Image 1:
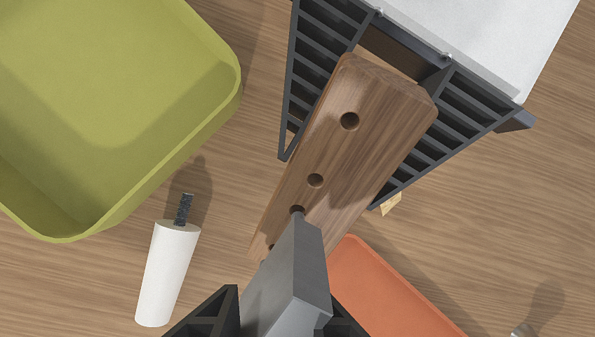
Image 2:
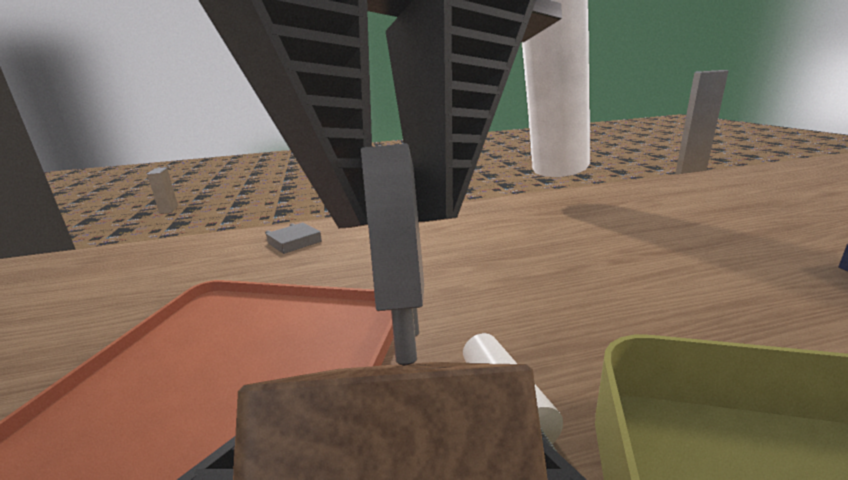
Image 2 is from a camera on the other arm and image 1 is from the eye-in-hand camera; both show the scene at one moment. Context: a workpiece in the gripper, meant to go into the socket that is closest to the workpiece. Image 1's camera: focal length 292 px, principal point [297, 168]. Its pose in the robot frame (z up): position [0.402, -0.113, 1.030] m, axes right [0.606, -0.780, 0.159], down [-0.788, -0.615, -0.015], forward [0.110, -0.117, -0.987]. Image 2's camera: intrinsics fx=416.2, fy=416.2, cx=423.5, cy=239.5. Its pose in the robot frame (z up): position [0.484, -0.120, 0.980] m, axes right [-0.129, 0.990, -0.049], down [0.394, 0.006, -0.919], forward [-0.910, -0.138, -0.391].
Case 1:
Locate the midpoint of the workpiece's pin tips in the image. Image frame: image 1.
[281, 240]
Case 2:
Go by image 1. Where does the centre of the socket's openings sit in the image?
[285, 231]
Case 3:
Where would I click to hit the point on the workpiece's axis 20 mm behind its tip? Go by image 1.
[278, 271]
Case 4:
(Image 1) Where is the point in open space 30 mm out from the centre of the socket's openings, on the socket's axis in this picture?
[268, 292]
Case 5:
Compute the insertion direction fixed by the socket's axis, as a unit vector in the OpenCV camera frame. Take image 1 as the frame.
[0.16, -0.54, 0.82]
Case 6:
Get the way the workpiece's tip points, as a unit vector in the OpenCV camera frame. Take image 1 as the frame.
[0.00, -0.33, 0.94]
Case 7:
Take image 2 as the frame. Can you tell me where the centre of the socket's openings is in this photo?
[408, 364]
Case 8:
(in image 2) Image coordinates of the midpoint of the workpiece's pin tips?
[409, 347]
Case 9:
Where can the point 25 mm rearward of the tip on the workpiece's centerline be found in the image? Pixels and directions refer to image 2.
[401, 261]
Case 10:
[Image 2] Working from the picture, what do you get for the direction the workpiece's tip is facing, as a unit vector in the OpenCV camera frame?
[0.09, 1.00, 0.02]
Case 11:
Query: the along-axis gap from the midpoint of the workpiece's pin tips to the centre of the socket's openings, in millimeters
5
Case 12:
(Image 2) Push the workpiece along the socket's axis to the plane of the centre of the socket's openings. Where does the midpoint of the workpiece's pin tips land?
[410, 364]
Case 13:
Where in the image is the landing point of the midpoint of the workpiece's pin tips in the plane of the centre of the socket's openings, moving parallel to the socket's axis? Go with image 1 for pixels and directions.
[283, 232]
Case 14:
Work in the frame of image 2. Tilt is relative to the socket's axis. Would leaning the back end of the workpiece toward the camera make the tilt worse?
Yes
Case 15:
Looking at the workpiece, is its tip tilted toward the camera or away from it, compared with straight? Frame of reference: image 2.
away
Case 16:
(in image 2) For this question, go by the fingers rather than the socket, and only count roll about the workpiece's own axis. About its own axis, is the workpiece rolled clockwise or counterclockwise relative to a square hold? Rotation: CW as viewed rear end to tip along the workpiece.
clockwise
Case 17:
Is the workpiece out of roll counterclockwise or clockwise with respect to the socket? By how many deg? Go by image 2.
7° clockwise
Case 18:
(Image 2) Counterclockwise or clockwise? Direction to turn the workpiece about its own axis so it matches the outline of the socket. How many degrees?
7° counterclockwise
